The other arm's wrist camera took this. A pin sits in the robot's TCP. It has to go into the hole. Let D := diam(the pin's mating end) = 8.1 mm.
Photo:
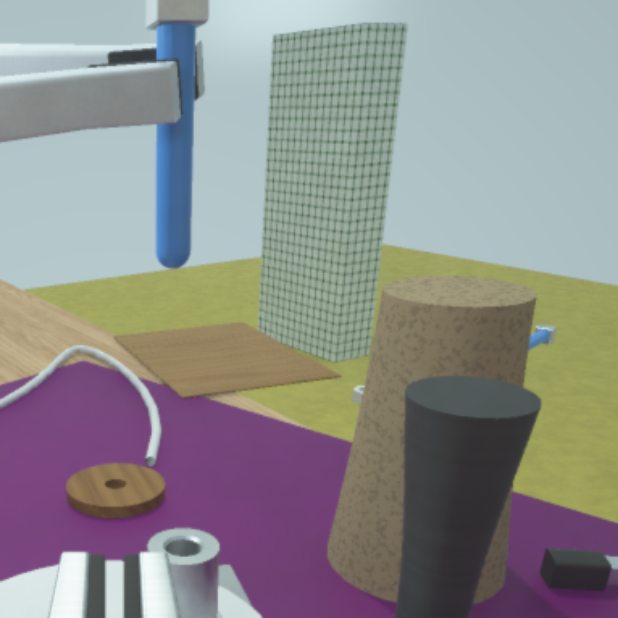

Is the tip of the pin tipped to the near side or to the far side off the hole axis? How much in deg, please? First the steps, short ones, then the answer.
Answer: If it were straight, the pin would be seen about 79° from end-on
It's seen about 82° from end-on
Its rear end leans 82 - 79 = 3° to the far side, so its tip points to the near side
=> Near side, 3 degrees
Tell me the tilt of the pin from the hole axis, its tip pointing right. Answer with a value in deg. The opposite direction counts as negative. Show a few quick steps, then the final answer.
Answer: Tip at x=172, y=268
50 mm back along its center line: x=176, y=19
If it were straight, that would be at x=173, y=17
The difference has a component of 3.1 px right
At about 4.88 px/mm, that's 3.1 / 4.88 = 0.6 mm
Its rear end leans asin(0.6 / 50) = 1° that way, so its tip points left
=> -1
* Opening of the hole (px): x=183, y=545
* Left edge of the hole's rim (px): x=165, y=545
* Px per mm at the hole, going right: 3.6
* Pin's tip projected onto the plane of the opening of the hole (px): x=172, y=547
